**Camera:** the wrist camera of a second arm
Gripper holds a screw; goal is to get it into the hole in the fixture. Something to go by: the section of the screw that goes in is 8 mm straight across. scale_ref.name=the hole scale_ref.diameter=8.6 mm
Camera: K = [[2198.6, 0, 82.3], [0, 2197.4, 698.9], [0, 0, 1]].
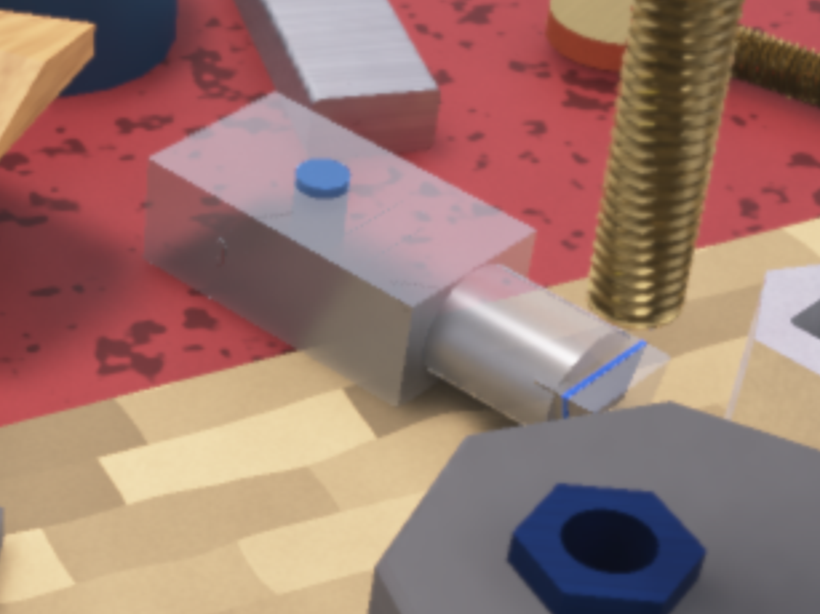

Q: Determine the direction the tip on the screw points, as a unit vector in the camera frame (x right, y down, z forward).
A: [0.03, 0.69, 0.72]

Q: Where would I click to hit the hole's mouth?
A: (609, 540)

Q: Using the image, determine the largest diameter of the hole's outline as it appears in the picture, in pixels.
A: 100

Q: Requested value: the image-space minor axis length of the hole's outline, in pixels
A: 63

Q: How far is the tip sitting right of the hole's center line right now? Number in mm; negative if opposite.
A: -2.7

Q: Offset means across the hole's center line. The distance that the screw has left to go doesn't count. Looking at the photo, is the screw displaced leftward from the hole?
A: Yes

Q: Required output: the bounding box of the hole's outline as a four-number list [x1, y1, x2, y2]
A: [560, 508, 658, 574]

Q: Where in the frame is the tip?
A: (634, 302)

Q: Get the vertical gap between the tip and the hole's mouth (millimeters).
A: 22.8

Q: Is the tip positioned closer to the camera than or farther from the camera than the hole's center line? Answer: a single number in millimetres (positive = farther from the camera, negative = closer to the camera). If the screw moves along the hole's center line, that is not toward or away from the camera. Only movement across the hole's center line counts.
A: +2.6

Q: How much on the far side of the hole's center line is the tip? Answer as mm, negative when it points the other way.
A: +2.6

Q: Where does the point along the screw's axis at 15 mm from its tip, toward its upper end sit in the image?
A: (663, 141)

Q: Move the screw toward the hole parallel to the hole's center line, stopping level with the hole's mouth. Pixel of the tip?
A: (583, 515)

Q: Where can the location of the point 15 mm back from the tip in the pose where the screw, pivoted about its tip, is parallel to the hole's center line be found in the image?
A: (673, 139)

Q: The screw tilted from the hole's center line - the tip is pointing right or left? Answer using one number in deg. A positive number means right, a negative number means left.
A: +3

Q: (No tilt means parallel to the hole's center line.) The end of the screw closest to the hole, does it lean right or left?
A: It leans right.

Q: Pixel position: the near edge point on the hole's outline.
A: (601, 572)

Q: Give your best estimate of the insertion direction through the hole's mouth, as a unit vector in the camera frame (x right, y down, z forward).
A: [-0.02, 0.70, 0.72]
